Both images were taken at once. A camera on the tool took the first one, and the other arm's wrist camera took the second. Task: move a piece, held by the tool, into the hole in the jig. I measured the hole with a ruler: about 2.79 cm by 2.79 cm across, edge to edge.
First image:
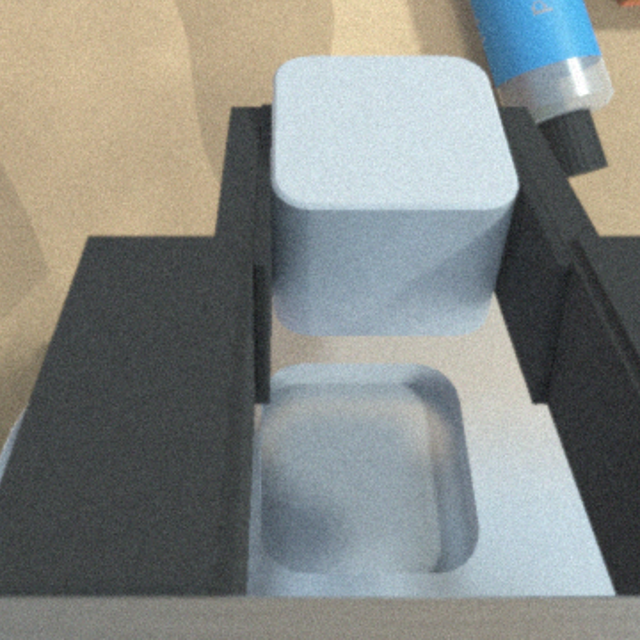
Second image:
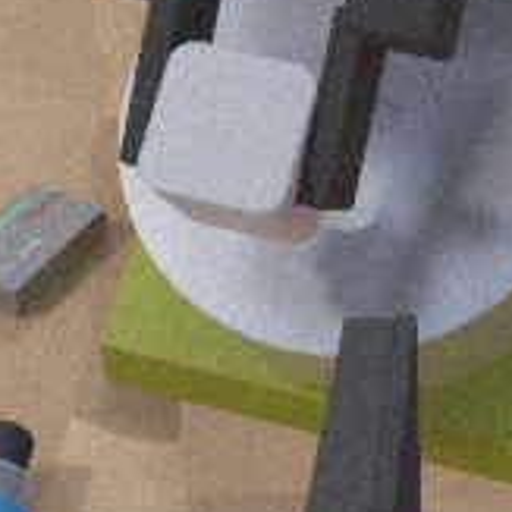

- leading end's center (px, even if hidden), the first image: (374,252)
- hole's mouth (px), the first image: (364,459)
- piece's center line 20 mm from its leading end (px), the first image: (386,130)
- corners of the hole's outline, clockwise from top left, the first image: (262,363), (454,363), (486,573), (258,573)
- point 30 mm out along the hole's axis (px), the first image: (382,343)
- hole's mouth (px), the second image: (322,152)
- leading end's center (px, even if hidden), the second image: (263,164)
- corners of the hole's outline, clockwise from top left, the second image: (275,70), (413,100), (372,237), (231,204)
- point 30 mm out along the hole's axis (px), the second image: (285,87)
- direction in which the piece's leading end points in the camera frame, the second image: [0.12, 0.18, 0.98]
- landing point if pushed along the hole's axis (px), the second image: (300,217)
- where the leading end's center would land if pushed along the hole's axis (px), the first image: (360,366)
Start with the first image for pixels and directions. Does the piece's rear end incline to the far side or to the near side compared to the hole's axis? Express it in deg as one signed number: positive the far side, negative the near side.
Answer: 5
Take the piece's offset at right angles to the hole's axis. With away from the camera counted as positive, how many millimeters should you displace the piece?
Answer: -13 mm
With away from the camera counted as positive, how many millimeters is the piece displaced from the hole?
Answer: 13 mm
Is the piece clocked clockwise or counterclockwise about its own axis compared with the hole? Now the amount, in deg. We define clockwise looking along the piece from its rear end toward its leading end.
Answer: 0 degrees
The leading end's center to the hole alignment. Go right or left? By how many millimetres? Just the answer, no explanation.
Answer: right, 2 mm
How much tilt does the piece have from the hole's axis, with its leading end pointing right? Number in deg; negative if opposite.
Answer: 1
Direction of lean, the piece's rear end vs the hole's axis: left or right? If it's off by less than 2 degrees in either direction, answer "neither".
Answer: neither
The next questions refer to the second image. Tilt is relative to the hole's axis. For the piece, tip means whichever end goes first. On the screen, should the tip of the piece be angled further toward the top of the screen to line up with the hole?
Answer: No
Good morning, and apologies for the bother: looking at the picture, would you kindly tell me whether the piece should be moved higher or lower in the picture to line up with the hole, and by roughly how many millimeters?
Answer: Higher, by 13 mm
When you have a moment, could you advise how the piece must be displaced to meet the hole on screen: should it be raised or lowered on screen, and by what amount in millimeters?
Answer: Raised, 13 mm
